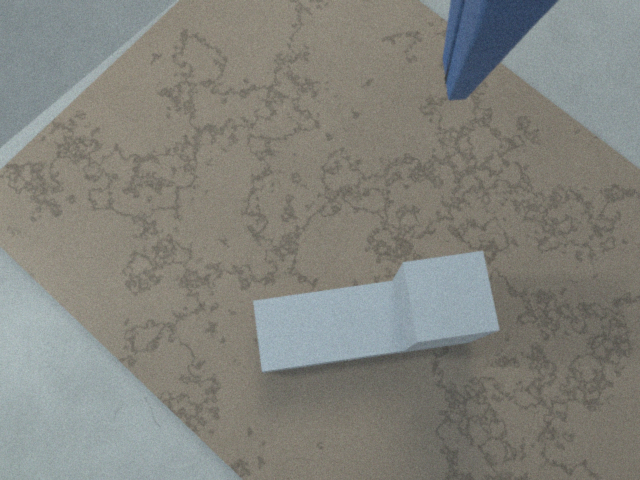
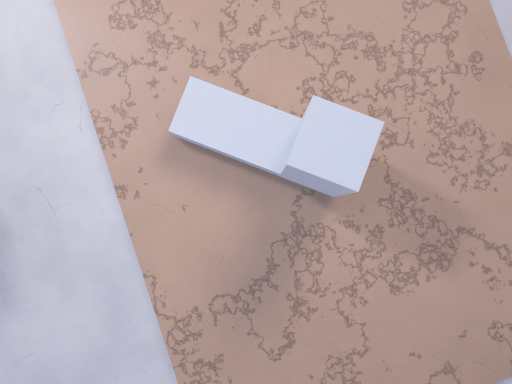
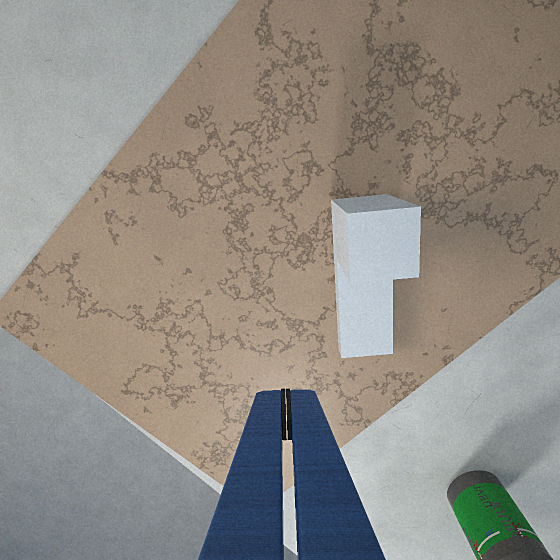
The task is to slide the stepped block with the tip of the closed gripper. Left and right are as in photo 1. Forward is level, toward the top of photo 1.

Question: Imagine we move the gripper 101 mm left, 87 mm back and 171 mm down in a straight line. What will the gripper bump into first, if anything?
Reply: Nothing
